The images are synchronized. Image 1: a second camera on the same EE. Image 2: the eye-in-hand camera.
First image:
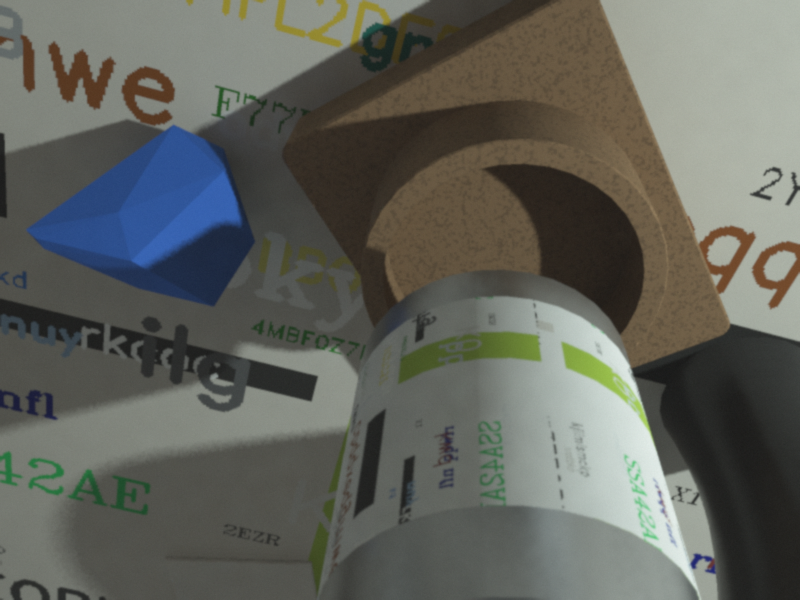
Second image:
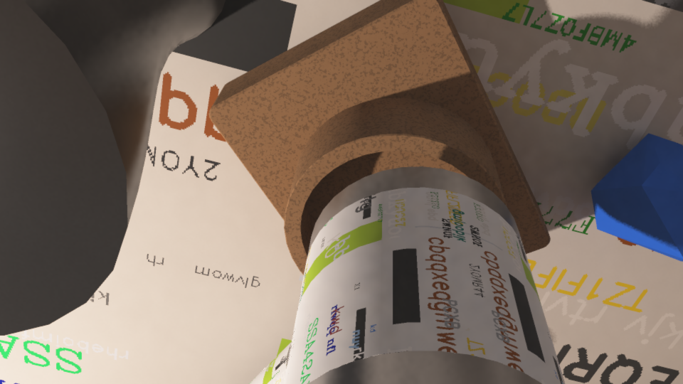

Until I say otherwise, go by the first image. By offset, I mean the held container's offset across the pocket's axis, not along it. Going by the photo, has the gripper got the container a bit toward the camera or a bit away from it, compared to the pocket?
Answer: A bit away from the camera, 11.0 mm.

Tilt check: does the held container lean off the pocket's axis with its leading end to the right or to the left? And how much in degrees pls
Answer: 0°

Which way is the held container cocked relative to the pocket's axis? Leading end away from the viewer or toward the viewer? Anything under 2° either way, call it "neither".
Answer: neither

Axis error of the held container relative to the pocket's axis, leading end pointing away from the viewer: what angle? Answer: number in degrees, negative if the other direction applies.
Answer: 0
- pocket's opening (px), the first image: [511, 284]
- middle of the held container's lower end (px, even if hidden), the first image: [492, 379]
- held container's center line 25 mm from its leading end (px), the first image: [495, 451]
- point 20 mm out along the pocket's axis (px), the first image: [515, 328]
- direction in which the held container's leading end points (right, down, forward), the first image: [0.07, -0.54, 0.84]
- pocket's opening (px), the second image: [394, 234]
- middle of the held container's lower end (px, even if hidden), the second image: [413, 252]
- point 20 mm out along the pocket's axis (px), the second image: [395, 270]
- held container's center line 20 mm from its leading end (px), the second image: [415, 296]
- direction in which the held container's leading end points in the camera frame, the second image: [0.07, -0.54, 0.84]
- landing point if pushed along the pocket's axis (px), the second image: [411, 207]
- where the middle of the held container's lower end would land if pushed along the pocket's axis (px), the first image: [489, 321]

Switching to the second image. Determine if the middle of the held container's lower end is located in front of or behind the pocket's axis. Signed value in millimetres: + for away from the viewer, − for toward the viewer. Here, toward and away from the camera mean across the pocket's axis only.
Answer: -11.4

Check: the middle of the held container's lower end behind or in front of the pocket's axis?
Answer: in front
